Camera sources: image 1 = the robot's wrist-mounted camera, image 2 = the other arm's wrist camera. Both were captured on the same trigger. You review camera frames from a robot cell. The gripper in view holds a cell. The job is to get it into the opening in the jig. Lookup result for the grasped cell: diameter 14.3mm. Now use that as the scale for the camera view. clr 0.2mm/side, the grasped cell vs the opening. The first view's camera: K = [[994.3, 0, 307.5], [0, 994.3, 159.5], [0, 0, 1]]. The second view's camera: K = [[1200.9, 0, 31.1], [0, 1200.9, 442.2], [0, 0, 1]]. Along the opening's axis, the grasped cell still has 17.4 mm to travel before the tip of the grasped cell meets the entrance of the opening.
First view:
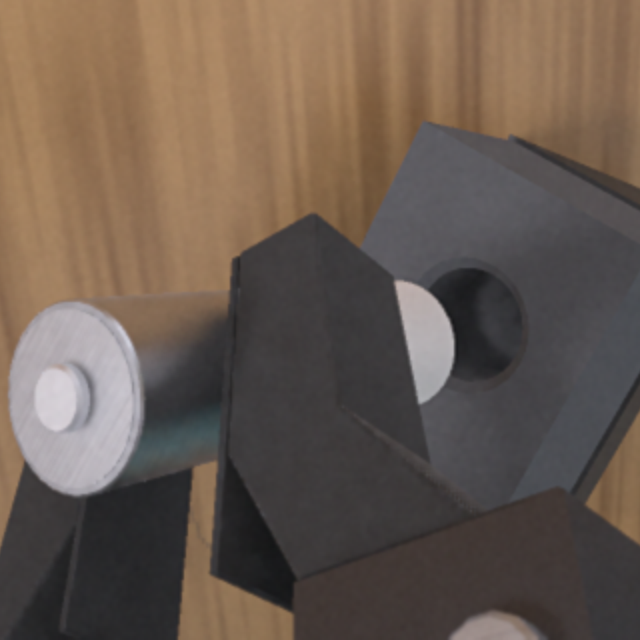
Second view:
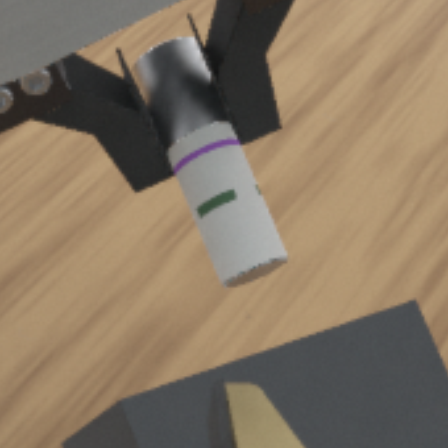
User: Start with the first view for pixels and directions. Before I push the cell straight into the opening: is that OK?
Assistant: Not yet. Shift the cell 1 mm toward the top of the picture. Then slide it straight in.
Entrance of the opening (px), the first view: (464, 324)
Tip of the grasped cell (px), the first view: (398, 343)
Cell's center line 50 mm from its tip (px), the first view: (68, 397)
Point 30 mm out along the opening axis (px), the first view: (341, 343)
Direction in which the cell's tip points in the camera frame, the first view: [0.56, 0.07, 0.83]
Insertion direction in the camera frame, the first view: [0.56, 0.07, 0.83]
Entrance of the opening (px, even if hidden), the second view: (291, 351)
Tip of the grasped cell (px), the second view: (255, 274)
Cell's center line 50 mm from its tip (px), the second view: (163, 54)
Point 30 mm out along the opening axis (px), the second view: (234, 217)
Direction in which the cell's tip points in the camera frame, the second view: [0.36, 0.93, -0.11]
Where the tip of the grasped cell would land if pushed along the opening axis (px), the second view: (288, 352)
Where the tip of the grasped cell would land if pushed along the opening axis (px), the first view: (463, 332)
